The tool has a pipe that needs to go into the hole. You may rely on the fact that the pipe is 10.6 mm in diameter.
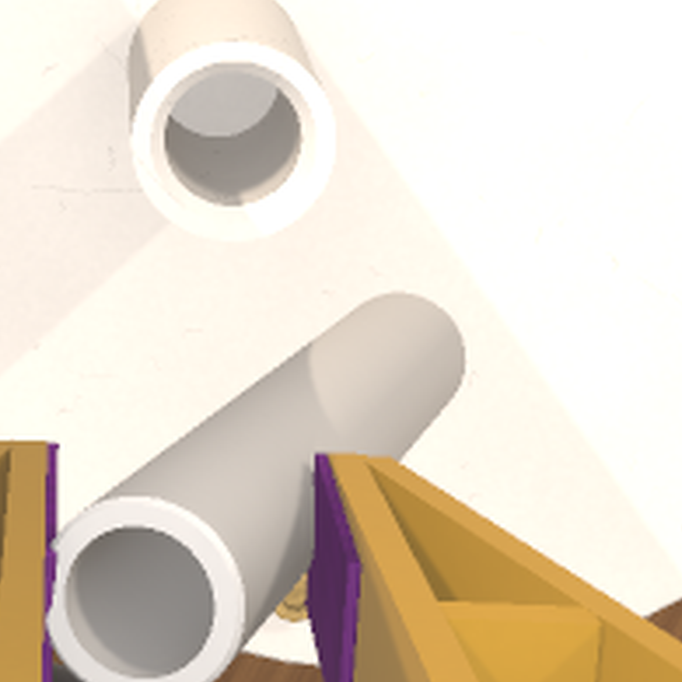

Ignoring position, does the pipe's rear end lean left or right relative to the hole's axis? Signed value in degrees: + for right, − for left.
-12
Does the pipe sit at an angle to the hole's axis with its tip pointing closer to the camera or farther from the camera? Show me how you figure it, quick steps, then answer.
Tip at (400, 357)
50 mm back along its center line: (270, 479)
If it were straight, that would be at (495, 605)
The difference has a component of 170.2 px closer to the camera
At about 15.23 px/mm, that's 170.2 / 15.23 = 11.2 mm
Its rear end leans asin(11.2 / 50) = 13° that way, so its tip points farther from the camera
Final answer: farther
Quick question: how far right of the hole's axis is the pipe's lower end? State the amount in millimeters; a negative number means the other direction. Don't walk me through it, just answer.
7.4
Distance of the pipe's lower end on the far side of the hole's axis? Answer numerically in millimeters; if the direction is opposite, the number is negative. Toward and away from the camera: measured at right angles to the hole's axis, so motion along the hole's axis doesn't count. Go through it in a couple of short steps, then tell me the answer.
Tip at (400, 357), hole at (233, 142)
Gap along the axis ≈ 1.8 mm
Pushed straight in, it lands at (397, 350)
Its miss has a component of 247.8 px farther from the camera
Scale that way ≈ 11.91 px/mm
Offset = 247.8 / 11.91 = 20.8 mm
Final answer: 20.8
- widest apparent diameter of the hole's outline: 139 px
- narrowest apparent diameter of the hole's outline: 134 px
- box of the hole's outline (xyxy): [164, 74, 302, 209]
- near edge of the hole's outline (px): (212, 78)
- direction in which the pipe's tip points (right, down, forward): [0.30, -0.09, 0.95]
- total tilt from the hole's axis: 18°
